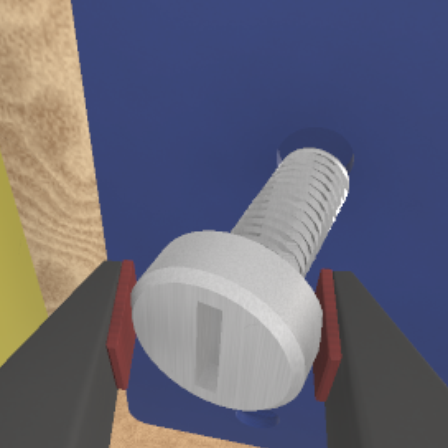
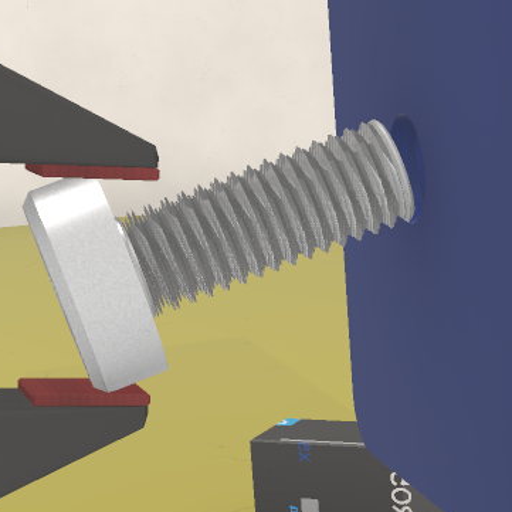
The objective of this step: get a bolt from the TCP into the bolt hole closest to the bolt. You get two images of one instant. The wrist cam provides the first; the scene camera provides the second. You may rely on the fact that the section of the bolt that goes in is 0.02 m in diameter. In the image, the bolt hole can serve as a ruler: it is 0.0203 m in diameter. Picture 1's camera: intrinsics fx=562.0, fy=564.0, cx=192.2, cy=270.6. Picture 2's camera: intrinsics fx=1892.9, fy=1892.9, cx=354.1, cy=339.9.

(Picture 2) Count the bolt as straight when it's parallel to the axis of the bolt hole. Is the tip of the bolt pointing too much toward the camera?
Yes

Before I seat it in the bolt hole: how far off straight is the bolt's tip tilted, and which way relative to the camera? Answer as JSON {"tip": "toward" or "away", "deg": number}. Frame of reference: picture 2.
{"tip": "toward", "deg": 6}

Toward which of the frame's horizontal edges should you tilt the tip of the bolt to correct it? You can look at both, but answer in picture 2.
Toward the bottom edge

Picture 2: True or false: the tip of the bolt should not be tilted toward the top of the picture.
True

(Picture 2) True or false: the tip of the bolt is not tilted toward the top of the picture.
False

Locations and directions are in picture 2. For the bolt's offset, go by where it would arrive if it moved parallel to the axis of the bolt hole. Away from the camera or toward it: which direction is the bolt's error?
Toward the camera.

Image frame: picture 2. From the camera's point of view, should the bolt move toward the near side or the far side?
Toward the far side.

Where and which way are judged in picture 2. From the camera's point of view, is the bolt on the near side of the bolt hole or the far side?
The near side.
